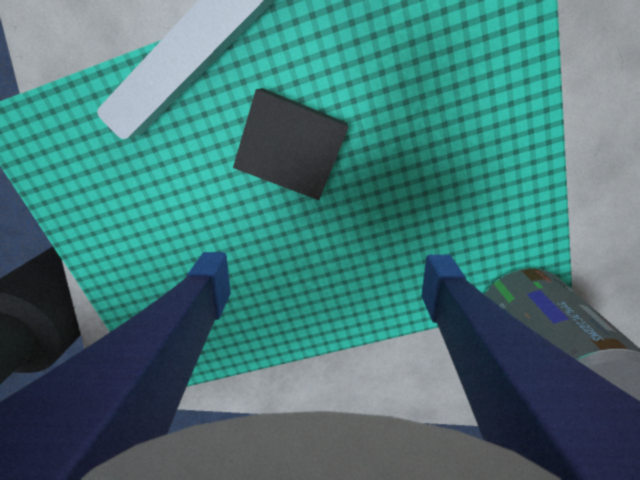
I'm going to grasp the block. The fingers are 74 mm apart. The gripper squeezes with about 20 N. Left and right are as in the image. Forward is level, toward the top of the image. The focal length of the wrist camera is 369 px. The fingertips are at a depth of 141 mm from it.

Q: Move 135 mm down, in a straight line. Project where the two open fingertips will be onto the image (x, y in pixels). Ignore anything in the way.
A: (275, 182) and (378, 183)

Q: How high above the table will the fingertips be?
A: 23 mm

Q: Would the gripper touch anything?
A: Yes

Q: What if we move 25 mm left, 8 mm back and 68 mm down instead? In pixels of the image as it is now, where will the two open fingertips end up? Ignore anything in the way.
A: (216, 227) and (348, 229)

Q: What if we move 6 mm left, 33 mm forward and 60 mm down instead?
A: (240, 156) and (390, 157)

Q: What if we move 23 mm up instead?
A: (211, 308) and (440, 311)

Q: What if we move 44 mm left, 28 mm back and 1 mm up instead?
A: (128, 334) and (307, 337)
